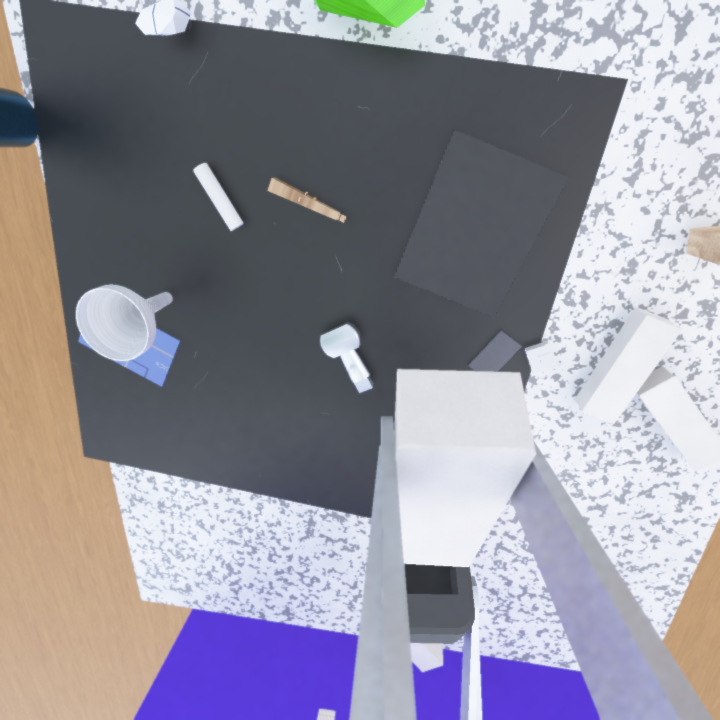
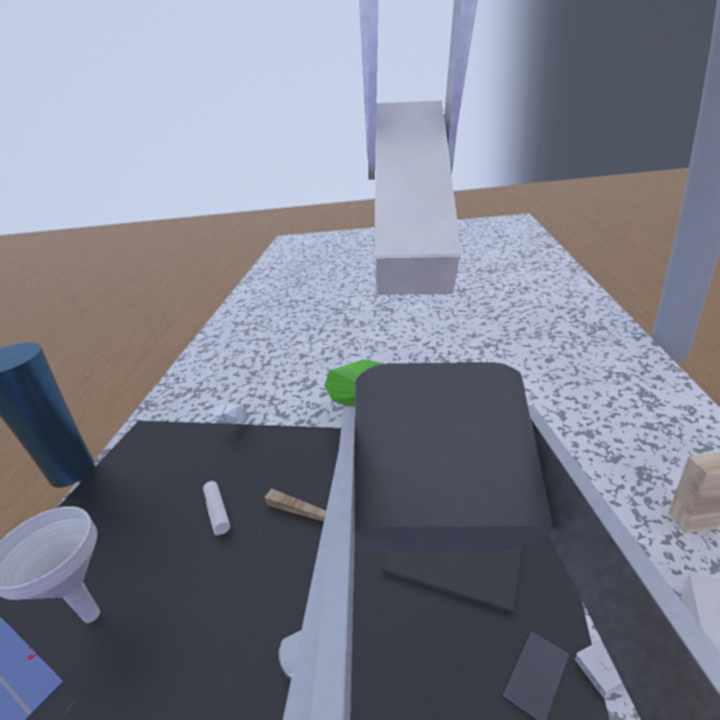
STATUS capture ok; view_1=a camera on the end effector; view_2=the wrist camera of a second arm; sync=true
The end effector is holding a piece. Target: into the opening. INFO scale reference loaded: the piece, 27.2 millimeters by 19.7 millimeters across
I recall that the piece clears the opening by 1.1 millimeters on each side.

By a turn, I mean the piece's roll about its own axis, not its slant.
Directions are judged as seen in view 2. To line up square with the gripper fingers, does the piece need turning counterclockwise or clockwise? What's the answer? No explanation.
clockwise

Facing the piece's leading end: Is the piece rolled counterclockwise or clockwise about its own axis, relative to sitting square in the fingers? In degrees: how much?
3 degrees counterclockwise

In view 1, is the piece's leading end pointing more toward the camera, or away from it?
away

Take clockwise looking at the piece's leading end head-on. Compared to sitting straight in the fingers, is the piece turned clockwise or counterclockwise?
counterclockwise
